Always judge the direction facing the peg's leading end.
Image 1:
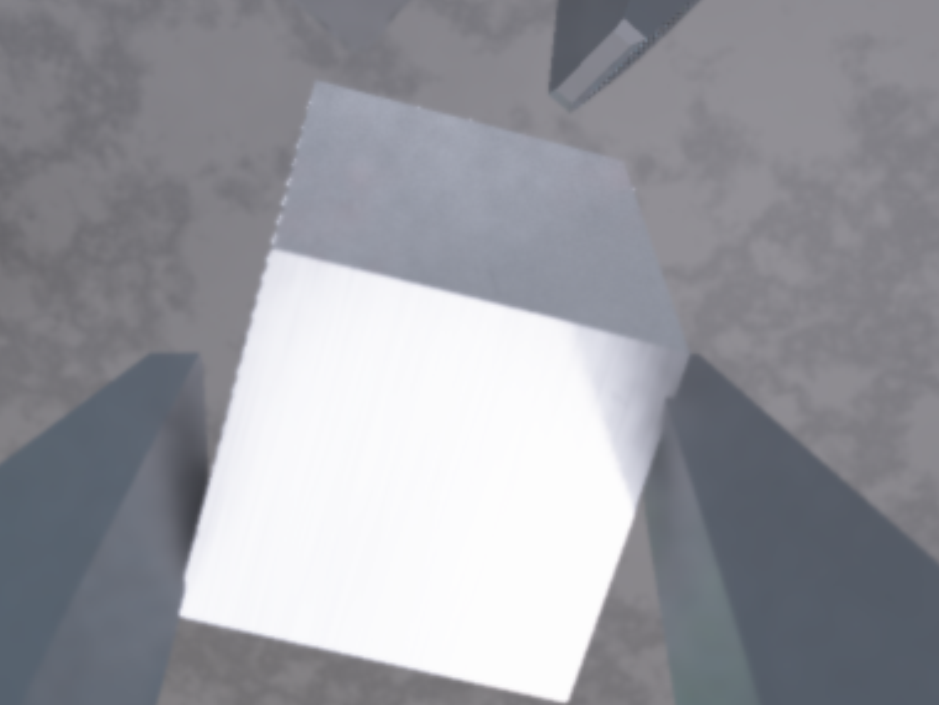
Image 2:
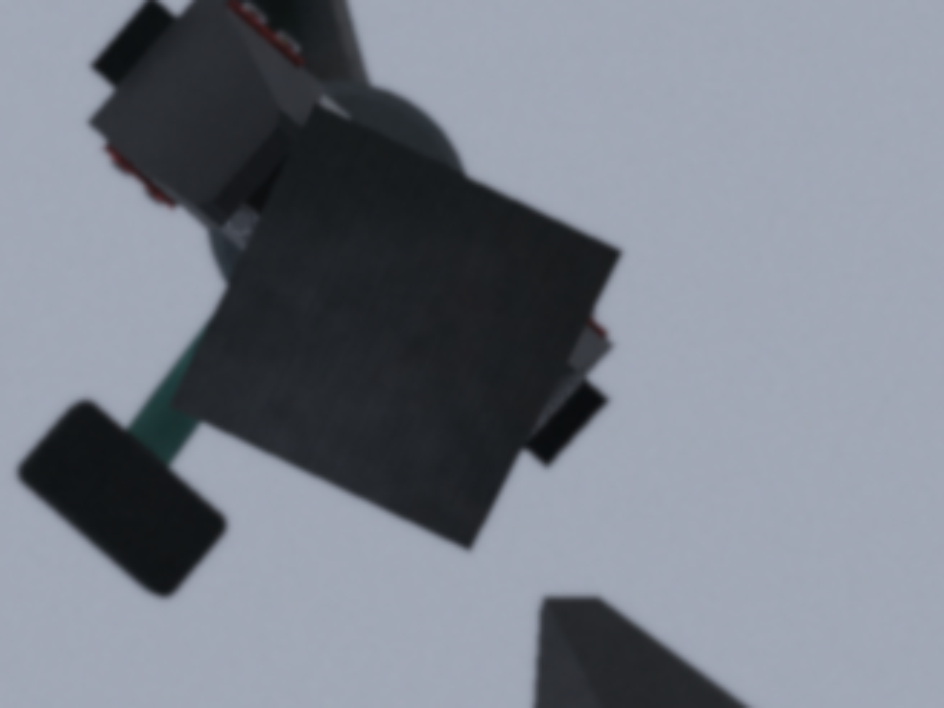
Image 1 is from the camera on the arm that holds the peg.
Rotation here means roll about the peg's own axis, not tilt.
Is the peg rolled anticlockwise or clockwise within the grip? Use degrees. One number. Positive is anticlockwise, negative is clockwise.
15.7

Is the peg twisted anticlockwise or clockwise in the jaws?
anticlockwise
